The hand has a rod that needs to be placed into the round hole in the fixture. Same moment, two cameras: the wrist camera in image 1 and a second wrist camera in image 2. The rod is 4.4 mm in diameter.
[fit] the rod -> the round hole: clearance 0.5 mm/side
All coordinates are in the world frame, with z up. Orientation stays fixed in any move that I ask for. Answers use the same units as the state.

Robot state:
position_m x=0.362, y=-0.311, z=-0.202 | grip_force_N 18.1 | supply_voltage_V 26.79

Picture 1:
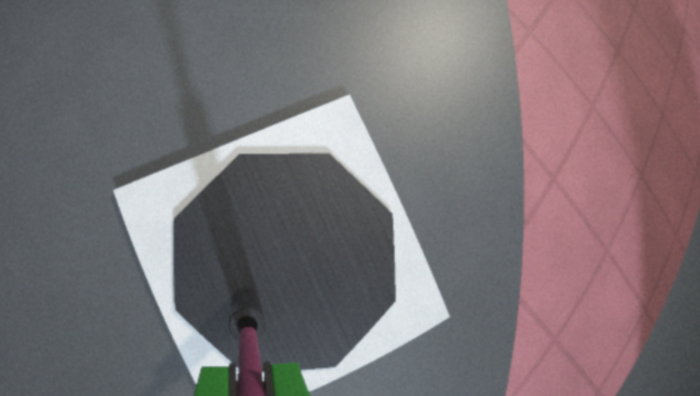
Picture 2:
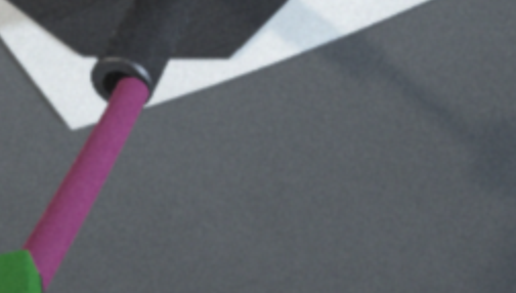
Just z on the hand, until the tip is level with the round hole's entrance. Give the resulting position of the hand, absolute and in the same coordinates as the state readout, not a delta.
x=0.362, y=-0.311, z=-0.203

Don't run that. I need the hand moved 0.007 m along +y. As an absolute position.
x=0.362, y=-0.304, z=-0.202

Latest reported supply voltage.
26.79 V
